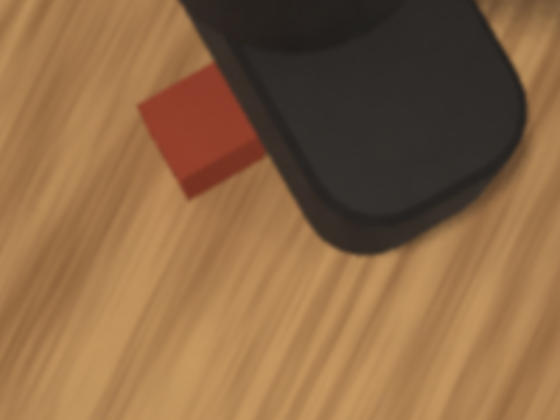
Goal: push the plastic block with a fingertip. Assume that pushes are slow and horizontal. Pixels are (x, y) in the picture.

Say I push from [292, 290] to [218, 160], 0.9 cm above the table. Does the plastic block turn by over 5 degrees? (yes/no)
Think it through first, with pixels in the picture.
In the picture, it goes mostly up.
The center of mass is at [203, 132]. Projected to the push's height, it's at [205, 139].
The push's line passes through the center of mass.
Pushing up, through the center of mass, slides it with almost no turn.
Answer: no
